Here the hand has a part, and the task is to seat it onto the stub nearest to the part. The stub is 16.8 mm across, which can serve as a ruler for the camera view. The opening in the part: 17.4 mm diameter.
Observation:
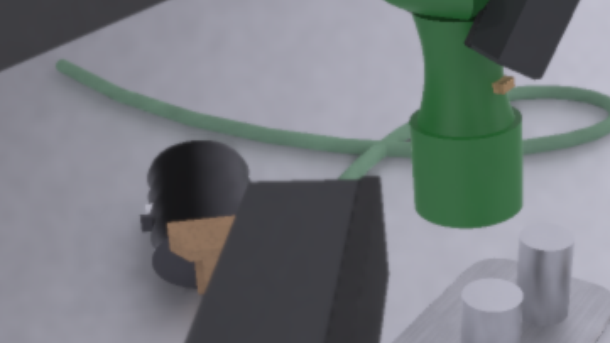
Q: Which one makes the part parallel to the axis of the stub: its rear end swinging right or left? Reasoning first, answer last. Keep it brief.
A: Bottom at (469, 204)
50 mm back along its center line: (461, 13)
If it were straight, that would be at (475, 15)
The difference has a component of 13.7 px left
At about 4.26 px/mm, that's 13.7 / 4.26 = 3.2 mm
Its rear end leans asin(3.2 / 50) = 4° that way, so its bottom points right
Answer: right
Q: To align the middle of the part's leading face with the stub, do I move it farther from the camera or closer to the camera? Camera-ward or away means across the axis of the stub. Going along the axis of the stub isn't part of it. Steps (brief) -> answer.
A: Bottom at (469, 204), stub at (492, 294)
Gap along the axis ≈ 28.7 mm
Pushed straight on, it lands at (466, 298)
Its miss has a component of 4.4 px closer to the camera
Scale that way ≈ 2.02 px/mm
Offset = 4.4 / 2.02 = 2.2 mm
Answer: farther
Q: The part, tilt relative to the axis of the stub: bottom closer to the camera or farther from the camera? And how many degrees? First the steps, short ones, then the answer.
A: If it were straight, the part would be seen about 62° from end-on
It's seen about 64° from end-on
Its rear end leans 64 - 62 = 2° farther from the camera, so its bottom points closer to the camera
Answer: closer, 2°
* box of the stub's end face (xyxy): [461, 278, 523, 311]
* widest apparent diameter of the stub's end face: 62 px
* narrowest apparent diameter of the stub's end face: 34 px
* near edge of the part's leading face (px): (467, 229)
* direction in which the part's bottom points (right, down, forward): [0.02, 0.90, 0.44]
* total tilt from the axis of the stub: 4°
